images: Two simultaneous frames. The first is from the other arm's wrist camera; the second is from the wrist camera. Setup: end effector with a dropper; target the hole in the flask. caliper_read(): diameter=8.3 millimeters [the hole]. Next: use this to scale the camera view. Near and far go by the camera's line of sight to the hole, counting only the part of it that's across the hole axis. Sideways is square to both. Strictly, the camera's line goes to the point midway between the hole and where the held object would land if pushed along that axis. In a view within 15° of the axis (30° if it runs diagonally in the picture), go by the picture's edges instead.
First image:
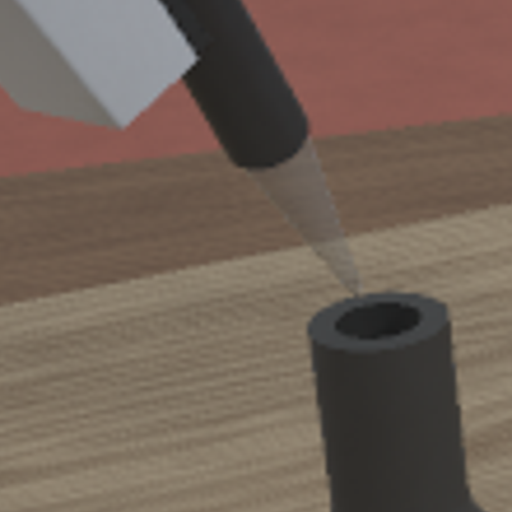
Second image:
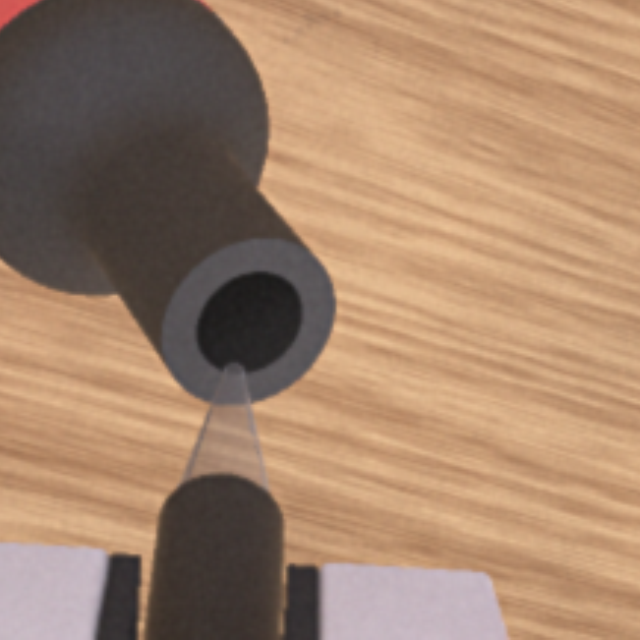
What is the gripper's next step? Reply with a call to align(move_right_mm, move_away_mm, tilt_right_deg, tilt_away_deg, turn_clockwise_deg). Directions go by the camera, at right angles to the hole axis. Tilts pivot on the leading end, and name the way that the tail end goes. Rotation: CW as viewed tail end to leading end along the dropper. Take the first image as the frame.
align(1.7, 2.5, 18, 15, 0)
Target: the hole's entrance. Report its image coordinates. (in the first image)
x=378, y=320
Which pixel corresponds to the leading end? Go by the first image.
x=356, y=289
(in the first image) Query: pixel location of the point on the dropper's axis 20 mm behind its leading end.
x=265, y=133
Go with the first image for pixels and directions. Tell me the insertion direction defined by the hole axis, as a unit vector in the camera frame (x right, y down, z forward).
[0.02, 0.89, 0.45]
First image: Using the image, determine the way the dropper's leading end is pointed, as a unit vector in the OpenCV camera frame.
[0.27, 0.68, 0.68]
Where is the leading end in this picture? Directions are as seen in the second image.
x=234, y=371
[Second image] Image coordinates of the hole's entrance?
x=249, y=323
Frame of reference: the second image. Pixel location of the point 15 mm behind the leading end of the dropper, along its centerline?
x=224, y=489
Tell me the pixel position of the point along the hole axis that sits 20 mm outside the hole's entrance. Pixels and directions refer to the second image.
x=360, y=469
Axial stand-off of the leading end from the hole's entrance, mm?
4.6 mm
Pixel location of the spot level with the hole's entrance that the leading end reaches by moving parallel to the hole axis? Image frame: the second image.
x=211, y=340
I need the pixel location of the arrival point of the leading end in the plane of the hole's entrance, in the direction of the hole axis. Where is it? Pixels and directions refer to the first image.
x=361, y=333
